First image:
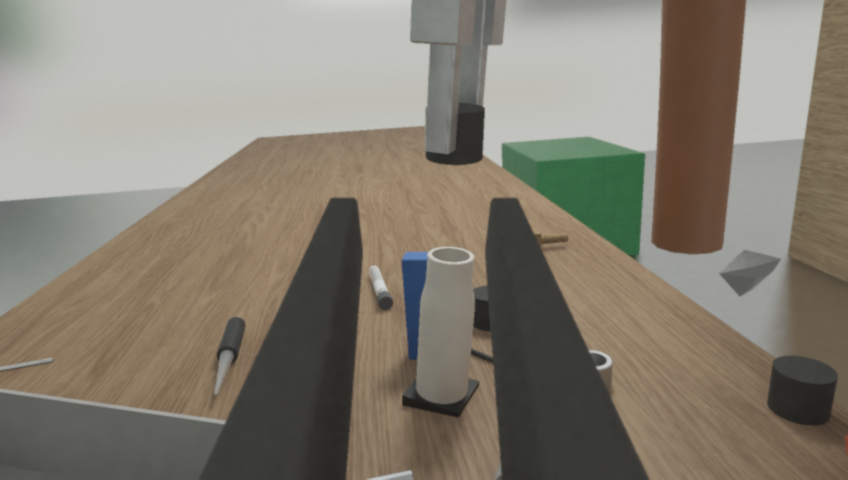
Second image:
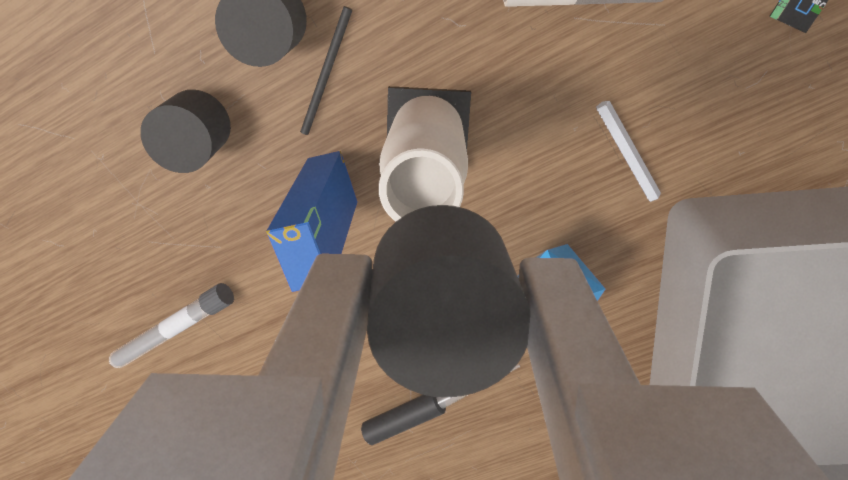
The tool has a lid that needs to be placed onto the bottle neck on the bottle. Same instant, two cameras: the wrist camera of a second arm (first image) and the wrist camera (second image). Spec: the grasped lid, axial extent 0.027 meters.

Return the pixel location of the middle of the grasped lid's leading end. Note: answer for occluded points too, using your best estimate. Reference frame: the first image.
[454, 157]
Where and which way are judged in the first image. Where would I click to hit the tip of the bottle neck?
[451, 254]
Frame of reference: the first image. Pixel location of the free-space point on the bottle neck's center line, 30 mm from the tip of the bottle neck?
[454, 205]
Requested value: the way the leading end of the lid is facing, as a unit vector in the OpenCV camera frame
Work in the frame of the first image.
[0.00, 0.92, 0.39]
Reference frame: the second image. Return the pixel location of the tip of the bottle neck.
[421, 190]
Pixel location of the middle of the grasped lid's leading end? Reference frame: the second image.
[440, 268]
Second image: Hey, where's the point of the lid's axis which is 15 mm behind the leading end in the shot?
[445, 300]
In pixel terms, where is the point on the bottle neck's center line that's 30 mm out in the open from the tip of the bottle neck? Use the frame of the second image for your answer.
[417, 223]
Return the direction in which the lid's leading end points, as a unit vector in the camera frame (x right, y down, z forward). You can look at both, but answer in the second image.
[-0.03, -0.40, 0.92]
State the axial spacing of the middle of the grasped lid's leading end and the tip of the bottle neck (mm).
58.7 mm
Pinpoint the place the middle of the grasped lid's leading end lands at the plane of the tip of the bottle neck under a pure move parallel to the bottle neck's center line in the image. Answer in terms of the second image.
[441, 191]
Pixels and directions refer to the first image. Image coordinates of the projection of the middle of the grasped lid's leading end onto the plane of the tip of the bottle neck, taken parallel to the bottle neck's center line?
[447, 258]
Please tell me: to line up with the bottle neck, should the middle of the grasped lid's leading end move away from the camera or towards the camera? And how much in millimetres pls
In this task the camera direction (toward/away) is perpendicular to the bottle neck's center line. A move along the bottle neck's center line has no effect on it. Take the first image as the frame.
away, 6.1 mm
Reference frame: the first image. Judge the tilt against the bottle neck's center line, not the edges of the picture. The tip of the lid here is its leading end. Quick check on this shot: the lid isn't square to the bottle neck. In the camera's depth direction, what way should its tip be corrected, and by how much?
Toward the camera, 3°
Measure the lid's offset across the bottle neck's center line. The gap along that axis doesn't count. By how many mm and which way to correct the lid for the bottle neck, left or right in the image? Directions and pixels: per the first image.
2.0 mm right
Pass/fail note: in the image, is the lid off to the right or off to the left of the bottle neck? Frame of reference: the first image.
Off to the left
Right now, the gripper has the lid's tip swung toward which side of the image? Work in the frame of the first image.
Right
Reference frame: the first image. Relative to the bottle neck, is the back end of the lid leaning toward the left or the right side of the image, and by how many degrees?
Toward the left side, 2 degrees
